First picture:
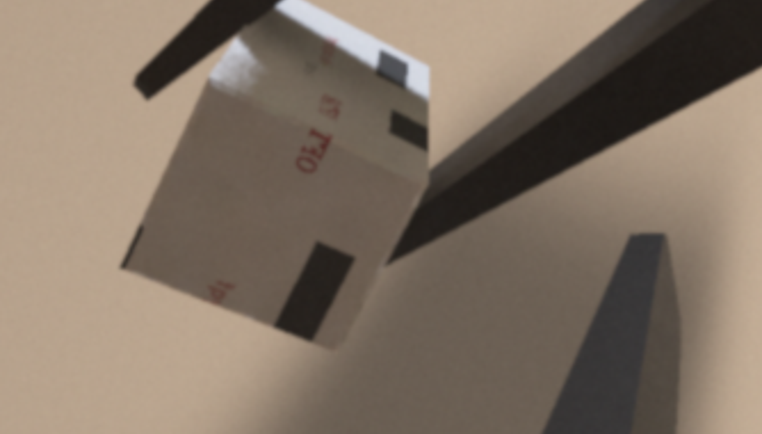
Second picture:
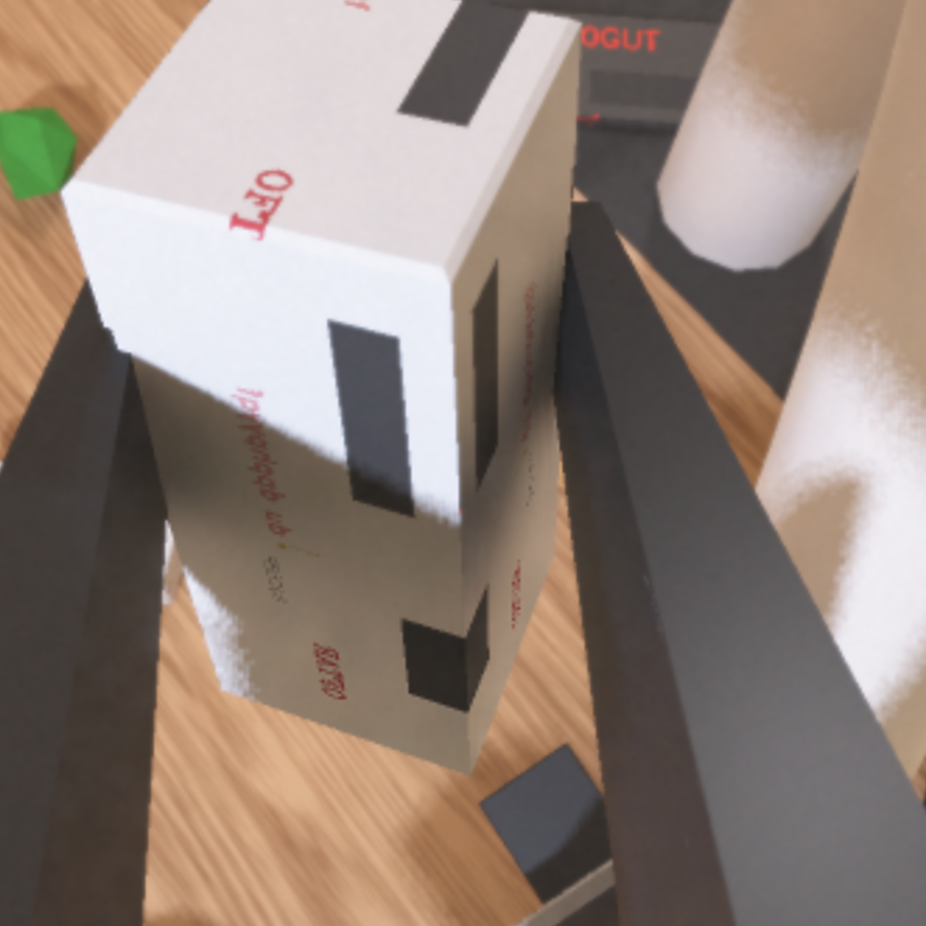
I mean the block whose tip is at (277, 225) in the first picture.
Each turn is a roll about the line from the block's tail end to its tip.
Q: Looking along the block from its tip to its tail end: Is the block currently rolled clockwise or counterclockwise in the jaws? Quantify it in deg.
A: Counterclockwise, 24°
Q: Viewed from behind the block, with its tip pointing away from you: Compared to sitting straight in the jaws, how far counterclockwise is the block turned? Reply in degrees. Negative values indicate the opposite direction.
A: -24
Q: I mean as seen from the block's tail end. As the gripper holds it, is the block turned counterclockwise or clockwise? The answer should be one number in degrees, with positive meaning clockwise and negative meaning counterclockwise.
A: 24
